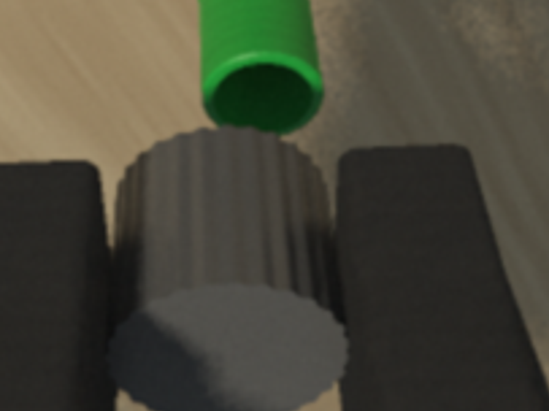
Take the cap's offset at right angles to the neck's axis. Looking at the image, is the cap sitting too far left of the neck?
Yes

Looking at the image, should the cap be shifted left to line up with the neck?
No
